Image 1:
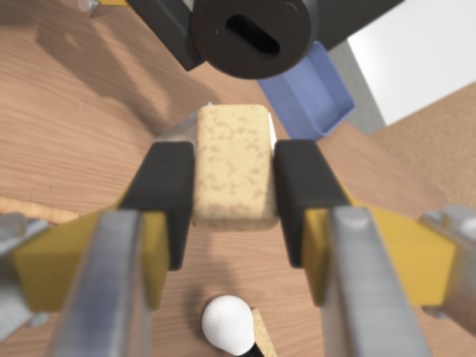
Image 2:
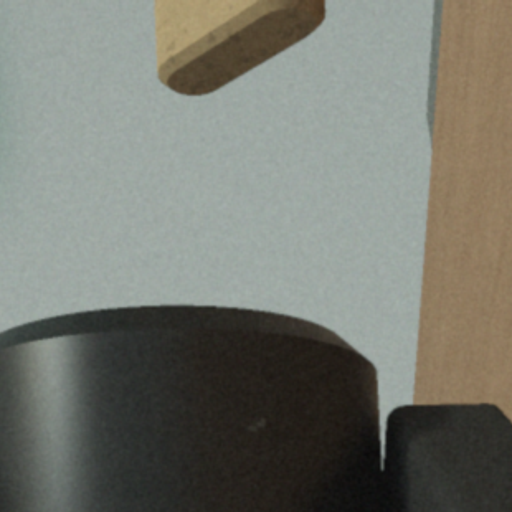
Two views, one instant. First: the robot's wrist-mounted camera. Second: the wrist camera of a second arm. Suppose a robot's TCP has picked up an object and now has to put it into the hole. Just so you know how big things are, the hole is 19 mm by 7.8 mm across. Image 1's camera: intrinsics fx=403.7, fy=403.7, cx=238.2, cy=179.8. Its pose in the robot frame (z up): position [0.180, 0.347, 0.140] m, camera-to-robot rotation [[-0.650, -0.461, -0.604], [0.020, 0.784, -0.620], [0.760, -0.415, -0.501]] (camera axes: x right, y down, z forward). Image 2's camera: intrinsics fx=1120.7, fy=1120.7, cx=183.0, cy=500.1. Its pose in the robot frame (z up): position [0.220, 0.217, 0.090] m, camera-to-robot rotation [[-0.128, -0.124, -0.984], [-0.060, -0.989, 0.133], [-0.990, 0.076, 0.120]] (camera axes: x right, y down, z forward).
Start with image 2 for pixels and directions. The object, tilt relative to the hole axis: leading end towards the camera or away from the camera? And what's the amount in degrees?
1° towards
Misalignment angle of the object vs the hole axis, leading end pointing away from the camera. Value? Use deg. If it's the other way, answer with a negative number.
-1
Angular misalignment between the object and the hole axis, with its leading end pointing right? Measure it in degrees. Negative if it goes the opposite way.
1
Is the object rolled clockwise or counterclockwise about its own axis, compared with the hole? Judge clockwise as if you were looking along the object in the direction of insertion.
counterclockwise
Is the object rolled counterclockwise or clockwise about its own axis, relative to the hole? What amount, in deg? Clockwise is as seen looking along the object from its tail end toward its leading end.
41° counterclockwise
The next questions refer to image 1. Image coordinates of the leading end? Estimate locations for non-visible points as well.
[233, 113]
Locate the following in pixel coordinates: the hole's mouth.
[253, 38]
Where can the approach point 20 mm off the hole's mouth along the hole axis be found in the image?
[254, 83]
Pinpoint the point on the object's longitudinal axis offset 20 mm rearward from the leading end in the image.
[234, 174]
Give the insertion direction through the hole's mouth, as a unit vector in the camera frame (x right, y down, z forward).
[0.00, -0.80, 0.61]
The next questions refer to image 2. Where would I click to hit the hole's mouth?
[176, 362]
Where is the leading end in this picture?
[238, 55]
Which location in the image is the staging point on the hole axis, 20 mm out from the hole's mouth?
[169, 145]
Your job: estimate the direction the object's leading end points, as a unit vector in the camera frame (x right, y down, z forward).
[0.04, 0.99, -0.15]
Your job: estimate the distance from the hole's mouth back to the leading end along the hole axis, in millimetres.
27.4
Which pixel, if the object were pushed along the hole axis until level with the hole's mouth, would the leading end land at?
[250, 354]
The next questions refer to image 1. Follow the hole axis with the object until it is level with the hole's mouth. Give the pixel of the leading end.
[233, 49]
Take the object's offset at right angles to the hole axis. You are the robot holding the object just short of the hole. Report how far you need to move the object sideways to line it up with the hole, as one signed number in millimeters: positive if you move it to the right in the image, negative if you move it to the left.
+5.7 mm
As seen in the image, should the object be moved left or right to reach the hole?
Right
